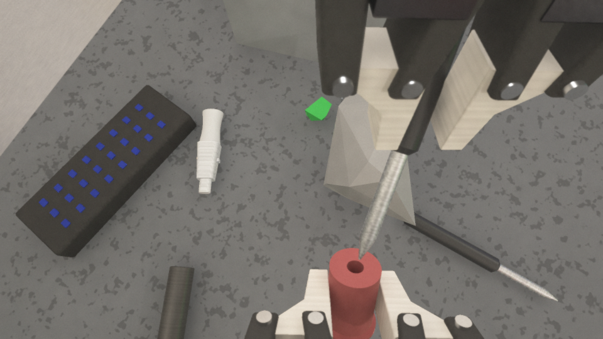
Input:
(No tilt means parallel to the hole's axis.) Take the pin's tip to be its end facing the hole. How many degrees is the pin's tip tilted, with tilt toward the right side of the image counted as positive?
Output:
-12°
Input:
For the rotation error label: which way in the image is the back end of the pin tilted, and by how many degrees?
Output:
Right, 12°
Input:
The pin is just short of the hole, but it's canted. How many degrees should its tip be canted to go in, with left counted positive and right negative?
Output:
-12°
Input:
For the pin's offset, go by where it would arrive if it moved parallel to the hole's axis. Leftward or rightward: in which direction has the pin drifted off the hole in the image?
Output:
Rightward
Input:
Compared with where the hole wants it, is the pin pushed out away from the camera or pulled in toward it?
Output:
Pulled in
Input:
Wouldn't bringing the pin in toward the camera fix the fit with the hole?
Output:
No
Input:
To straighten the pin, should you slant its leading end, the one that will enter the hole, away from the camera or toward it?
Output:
away
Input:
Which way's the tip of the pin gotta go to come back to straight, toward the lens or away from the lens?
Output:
Away
